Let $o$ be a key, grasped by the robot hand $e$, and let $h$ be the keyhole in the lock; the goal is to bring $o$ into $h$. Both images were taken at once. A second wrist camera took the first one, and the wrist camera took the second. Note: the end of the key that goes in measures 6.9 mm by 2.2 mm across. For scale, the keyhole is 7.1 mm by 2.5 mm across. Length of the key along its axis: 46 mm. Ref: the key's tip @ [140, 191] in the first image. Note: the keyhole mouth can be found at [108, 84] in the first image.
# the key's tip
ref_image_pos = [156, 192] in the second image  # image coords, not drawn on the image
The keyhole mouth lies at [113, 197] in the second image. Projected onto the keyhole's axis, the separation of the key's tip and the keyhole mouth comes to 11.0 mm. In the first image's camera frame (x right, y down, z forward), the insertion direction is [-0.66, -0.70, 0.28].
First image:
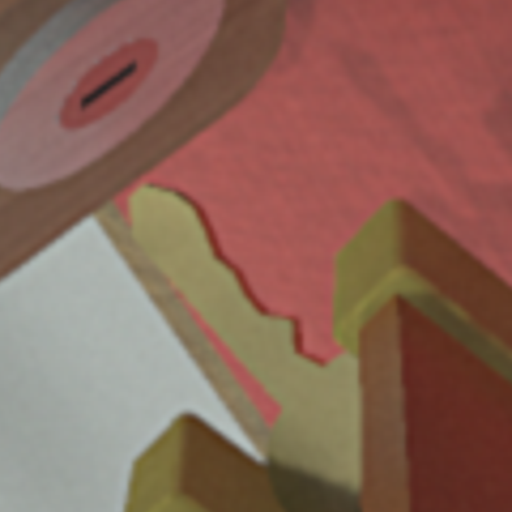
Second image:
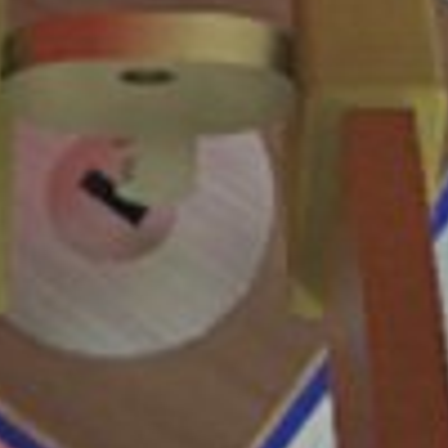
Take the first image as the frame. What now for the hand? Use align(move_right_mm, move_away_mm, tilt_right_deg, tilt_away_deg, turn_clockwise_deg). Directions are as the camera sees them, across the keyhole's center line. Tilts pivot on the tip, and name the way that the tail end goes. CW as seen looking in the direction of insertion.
align(4.7, 0.4, 0, 0, 36)
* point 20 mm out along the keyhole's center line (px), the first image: [235, 226]
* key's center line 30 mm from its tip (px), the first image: [340, 416]
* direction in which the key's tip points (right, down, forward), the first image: [-0.66, -0.70, 0.28]
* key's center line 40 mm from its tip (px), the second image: [148, 64]
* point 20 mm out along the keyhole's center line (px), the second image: [105, 145]
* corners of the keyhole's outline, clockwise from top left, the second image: [91, 165], [151, 208], [136, 229], [75, 185]
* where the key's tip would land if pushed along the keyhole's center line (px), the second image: [158, 218]
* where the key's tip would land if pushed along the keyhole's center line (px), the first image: [73, 114]
